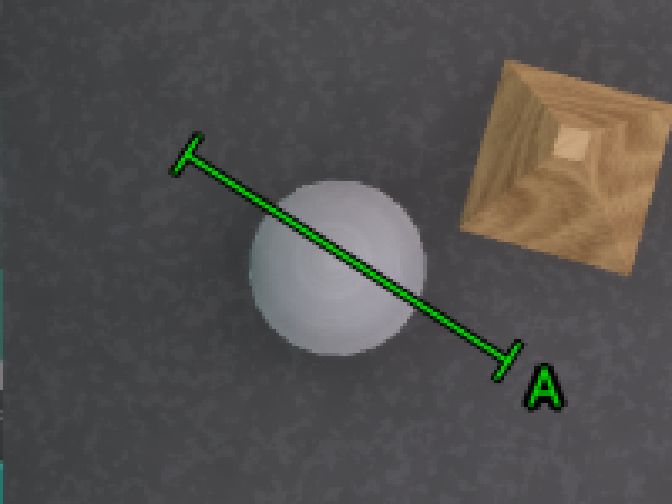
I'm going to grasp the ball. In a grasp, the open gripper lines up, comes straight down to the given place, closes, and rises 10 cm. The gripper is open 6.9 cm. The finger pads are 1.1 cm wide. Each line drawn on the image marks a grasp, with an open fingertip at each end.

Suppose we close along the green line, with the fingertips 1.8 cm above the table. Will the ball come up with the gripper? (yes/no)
yes
